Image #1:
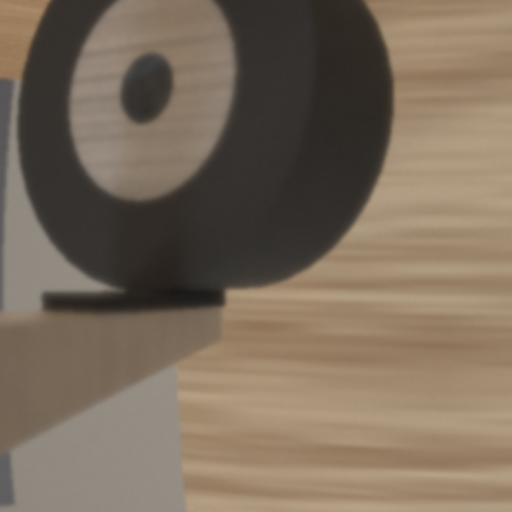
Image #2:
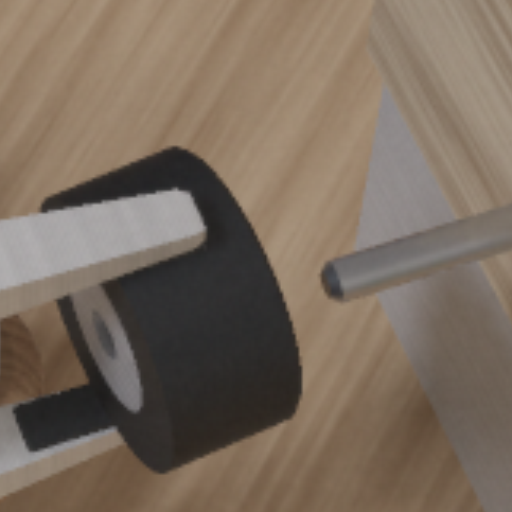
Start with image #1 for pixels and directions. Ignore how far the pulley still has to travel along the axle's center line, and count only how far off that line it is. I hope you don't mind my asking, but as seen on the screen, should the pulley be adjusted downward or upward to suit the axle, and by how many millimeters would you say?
Downward, 7.0 mm
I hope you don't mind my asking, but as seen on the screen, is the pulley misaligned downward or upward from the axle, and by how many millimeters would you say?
Upward, 7.0 mm
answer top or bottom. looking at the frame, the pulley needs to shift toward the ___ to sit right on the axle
bottom
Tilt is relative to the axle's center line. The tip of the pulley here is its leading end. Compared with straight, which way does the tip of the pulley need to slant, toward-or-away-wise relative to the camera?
Away from the camera
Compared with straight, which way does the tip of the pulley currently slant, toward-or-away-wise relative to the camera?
Toward the camera
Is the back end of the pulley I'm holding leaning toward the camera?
No.
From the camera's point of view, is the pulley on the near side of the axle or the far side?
The near side.
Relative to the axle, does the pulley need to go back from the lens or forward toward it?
Back from the lens, 5.4 mm.
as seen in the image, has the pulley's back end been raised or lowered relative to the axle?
it's been lowered.
